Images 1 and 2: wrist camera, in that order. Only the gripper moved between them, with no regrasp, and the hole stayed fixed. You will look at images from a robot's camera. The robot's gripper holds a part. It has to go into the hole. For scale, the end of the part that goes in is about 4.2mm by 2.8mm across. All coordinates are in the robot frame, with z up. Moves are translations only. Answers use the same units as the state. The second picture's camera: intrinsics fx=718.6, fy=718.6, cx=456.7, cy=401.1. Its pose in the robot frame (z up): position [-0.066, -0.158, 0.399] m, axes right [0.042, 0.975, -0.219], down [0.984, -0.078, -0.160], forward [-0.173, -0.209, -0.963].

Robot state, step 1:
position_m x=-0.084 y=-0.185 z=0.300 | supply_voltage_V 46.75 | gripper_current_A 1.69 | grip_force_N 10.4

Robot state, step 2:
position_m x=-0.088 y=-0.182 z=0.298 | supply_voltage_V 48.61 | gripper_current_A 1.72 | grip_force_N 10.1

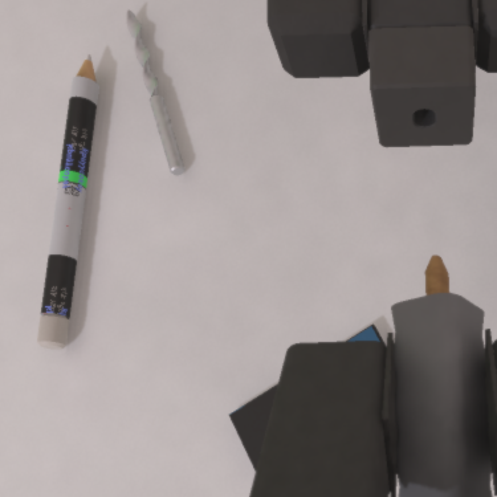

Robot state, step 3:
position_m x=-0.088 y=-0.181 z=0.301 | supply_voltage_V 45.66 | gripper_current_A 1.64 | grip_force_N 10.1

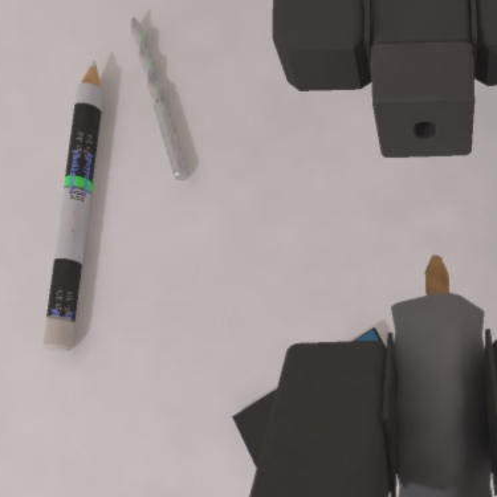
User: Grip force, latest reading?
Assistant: 10.1 N
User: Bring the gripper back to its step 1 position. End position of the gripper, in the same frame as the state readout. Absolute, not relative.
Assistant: x=-0.084 y=-0.185 z=0.300
